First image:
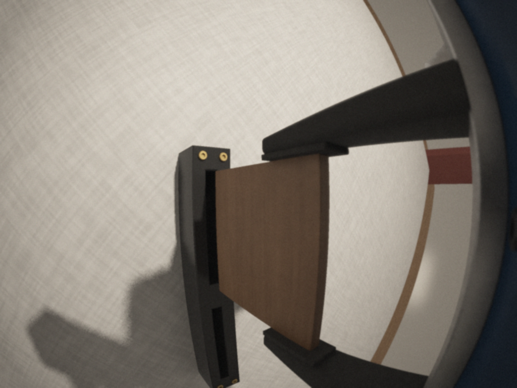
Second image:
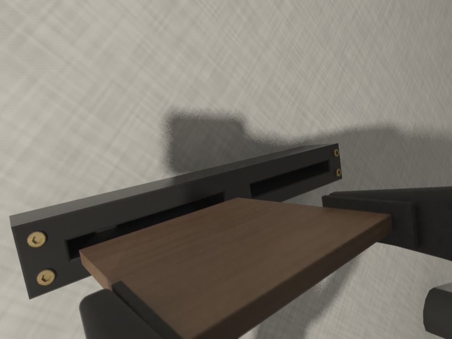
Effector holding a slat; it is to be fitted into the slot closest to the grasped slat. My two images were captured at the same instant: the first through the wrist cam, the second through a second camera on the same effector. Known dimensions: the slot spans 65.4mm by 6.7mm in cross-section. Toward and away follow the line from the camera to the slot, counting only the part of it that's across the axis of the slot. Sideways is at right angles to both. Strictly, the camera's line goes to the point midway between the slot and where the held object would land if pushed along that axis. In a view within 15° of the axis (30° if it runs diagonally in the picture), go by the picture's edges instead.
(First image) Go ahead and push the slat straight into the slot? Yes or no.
Yes. It's lined up and straight, so guide it straight in.
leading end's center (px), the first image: [220, 233]
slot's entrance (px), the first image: [212, 229]
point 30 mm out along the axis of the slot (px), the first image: [241, 239]
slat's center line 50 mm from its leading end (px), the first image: [290, 255]
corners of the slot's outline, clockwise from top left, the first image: [205, 170], [217, 170], [220, 283], [210, 285]
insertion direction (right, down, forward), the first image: [-0.60, 0.00, 0.80]
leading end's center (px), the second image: [172, 225]
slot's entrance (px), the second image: [159, 221]
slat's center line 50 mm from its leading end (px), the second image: [270, 255]
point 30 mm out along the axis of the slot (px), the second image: [200, 234]
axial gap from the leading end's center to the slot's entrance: 10.2 mm
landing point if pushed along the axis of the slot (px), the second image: [160, 221]
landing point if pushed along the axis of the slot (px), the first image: [212, 230]
